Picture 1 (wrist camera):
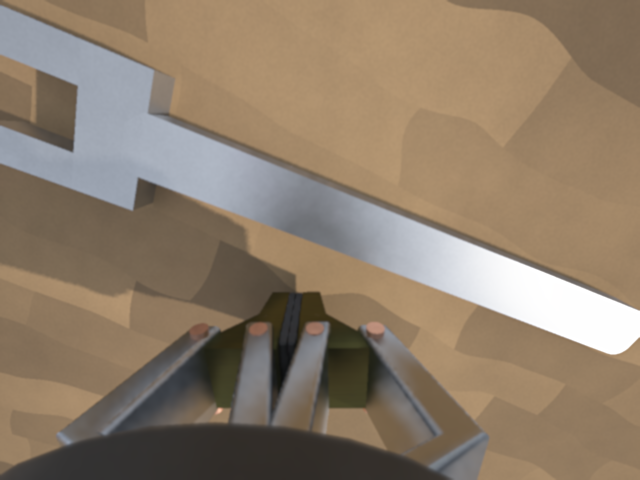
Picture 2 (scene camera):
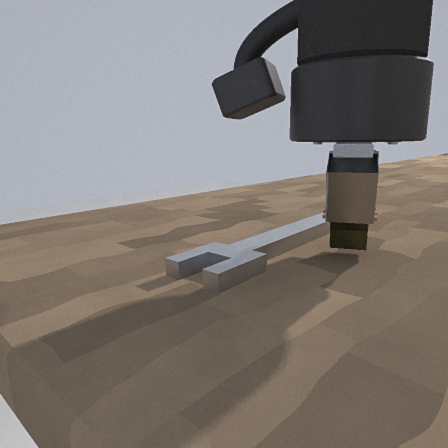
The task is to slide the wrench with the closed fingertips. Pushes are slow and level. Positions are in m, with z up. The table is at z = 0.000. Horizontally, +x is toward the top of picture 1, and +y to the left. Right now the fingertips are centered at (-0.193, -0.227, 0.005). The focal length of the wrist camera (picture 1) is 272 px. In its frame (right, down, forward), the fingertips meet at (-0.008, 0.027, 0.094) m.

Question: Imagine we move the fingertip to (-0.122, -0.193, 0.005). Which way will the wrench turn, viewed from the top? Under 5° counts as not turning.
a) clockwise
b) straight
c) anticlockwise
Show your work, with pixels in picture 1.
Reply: The push goes from (297, 317) to (155, 83).
In picture 1, it goes mostly up.
The center of mass is at (329, 214).
The push's line passes left of the center of mass.
Pushing up, left of the center of mass, turns it clockwise.
Answer: a

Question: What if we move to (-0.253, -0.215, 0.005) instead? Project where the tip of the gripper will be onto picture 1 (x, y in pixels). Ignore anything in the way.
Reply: (273, 435)

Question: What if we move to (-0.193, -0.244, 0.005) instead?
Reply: (345, 318)

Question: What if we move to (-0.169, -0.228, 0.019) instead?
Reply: (293, 277)

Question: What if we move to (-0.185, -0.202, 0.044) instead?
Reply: (156, 402)

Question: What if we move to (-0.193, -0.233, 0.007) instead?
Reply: (313, 321)
